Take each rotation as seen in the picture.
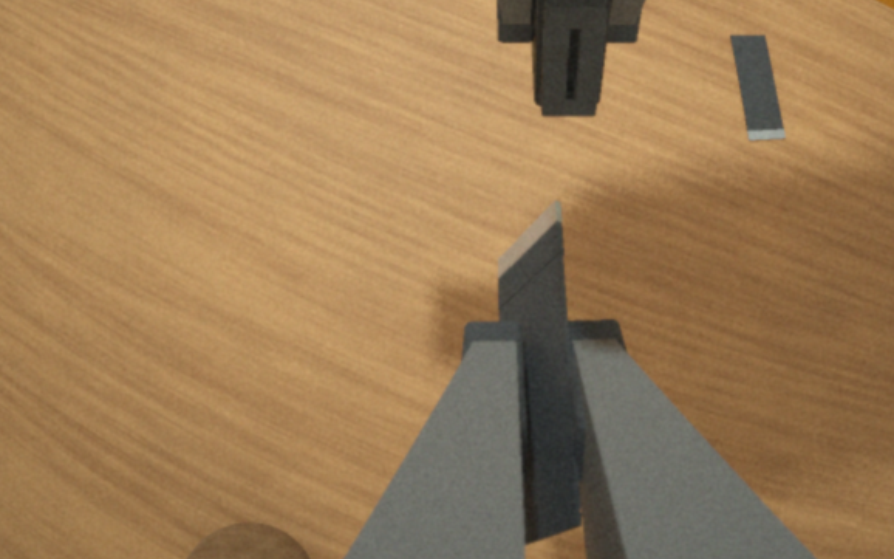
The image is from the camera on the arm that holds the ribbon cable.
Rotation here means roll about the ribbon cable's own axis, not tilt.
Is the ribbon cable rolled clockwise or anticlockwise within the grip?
clockwise
